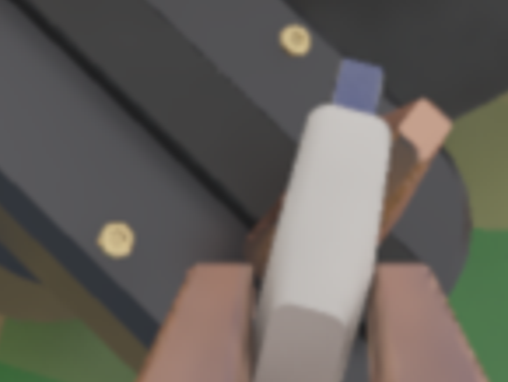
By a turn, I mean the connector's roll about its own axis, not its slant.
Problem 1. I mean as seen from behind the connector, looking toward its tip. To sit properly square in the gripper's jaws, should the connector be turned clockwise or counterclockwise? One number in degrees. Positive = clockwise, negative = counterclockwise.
-12.1

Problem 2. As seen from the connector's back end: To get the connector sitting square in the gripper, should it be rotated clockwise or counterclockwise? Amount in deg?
12.1° counterclockwise
